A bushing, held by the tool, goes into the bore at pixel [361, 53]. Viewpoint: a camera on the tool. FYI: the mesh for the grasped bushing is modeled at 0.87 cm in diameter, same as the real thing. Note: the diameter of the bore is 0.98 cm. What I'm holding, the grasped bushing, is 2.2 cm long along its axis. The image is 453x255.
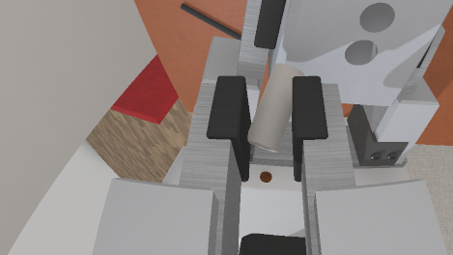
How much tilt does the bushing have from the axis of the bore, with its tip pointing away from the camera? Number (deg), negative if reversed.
-19.3
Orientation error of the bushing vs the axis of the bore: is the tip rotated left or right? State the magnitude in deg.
26.0 deg right
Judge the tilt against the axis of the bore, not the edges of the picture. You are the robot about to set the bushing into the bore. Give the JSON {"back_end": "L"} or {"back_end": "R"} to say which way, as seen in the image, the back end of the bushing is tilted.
{"back_end": "L"}
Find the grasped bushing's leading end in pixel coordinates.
x=289, y=71
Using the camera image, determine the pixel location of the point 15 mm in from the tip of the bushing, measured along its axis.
x=270, y=122
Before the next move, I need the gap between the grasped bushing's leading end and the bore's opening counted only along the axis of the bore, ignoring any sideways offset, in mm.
4.8
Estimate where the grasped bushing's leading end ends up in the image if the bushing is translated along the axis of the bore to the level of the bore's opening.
x=288, y=59
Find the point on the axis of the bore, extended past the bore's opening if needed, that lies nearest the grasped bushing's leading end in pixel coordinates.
x=364, y=64
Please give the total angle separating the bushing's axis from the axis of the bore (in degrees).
31.9
